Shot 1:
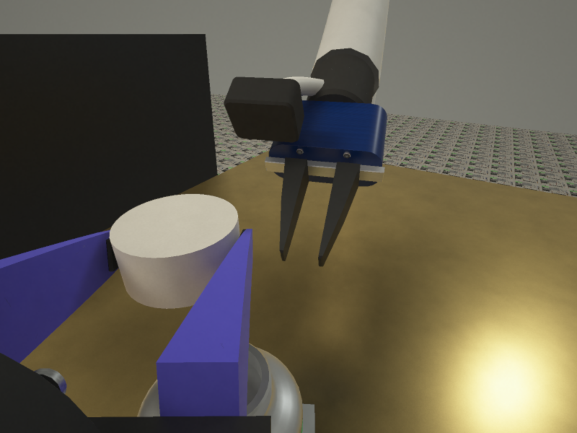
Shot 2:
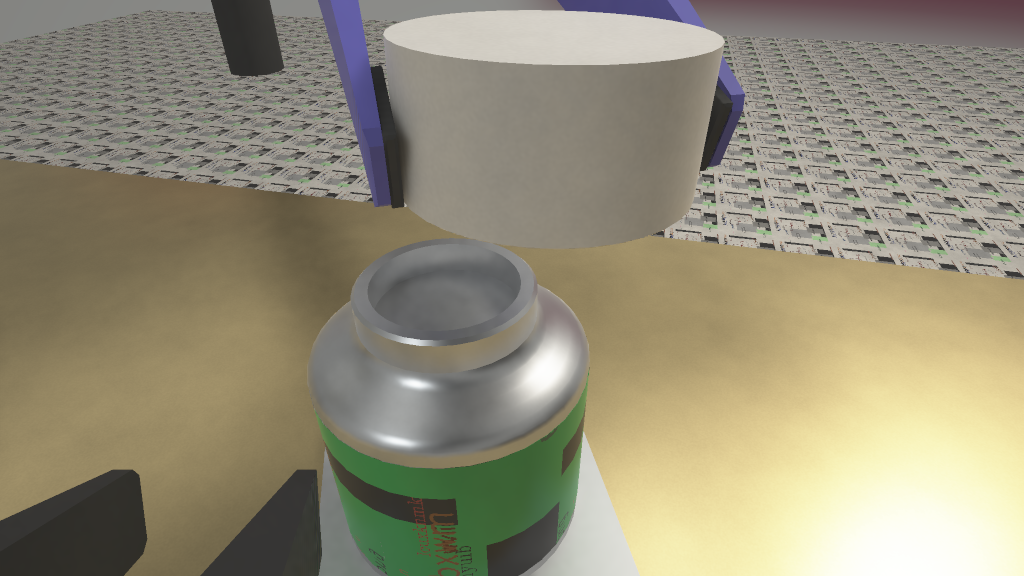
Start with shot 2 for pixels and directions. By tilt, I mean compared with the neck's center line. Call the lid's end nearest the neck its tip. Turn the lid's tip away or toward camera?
away
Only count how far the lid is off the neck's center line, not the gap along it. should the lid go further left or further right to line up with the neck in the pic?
further left
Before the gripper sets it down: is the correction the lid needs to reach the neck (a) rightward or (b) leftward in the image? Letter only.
b
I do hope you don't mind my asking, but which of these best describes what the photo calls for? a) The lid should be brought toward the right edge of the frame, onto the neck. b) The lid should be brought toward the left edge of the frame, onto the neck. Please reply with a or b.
b
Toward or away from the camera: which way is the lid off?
Toward the camera
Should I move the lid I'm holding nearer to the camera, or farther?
I should move it farther.
